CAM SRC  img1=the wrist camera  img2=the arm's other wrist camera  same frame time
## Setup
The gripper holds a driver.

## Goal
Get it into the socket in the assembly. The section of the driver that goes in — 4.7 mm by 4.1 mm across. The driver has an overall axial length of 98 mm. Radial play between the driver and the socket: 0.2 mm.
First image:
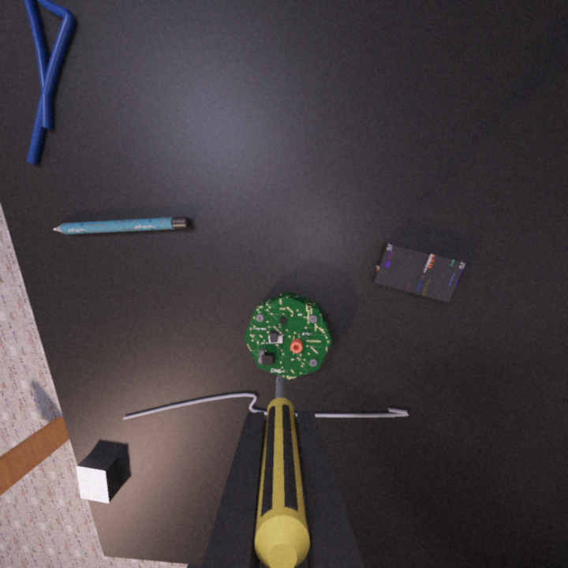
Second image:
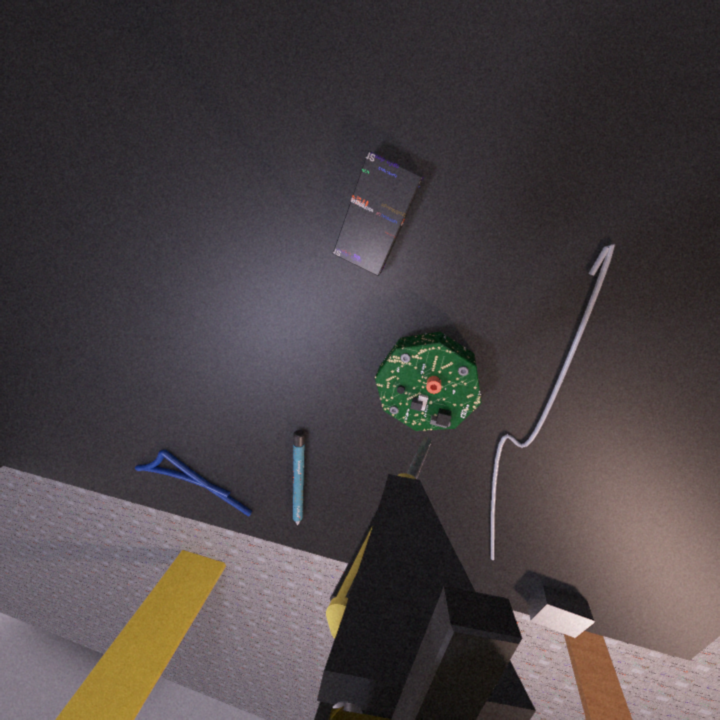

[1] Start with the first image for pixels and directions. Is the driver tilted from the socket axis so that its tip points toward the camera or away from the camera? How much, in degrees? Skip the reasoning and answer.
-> Away, 12.9 deg

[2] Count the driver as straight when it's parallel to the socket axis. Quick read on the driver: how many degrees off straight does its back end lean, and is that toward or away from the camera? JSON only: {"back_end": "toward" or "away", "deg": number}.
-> {"back_end": "toward", "deg": 12.9}

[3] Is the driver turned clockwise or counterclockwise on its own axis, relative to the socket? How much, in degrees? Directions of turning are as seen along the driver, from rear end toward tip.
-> Unclear from this view: somewhere between 22.0 deg clockwise and 13.0 deg counterclockwise. I'd look again from closer, or from another side.

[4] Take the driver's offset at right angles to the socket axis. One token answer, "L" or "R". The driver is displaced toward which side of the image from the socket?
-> L

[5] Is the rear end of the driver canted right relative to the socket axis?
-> Yes

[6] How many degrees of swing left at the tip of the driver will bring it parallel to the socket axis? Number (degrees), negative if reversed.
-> -6.1

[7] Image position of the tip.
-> (280, 378)

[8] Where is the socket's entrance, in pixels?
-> (296, 347)

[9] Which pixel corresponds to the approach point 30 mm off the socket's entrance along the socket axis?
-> (292, 368)

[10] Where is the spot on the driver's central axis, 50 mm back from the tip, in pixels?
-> (280, 425)

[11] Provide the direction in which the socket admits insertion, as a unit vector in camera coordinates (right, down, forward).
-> [0.13, -0.19, 0.97]

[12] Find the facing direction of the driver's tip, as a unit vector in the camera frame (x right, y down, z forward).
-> [-0.02, 0.01, 1.00]

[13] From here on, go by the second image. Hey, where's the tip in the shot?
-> (427, 440)

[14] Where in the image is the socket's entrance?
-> (433, 387)

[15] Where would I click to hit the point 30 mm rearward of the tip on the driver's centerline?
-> (412, 474)

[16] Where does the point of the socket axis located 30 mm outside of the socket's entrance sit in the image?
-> (431, 416)

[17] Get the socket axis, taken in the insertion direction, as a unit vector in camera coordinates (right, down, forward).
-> [0.24, -0.45, 0.86]

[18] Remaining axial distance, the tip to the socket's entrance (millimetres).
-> 42.9 mm

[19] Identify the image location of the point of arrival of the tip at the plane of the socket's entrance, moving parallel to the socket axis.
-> (431, 395)

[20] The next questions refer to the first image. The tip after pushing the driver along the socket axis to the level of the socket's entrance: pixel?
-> (288, 347)
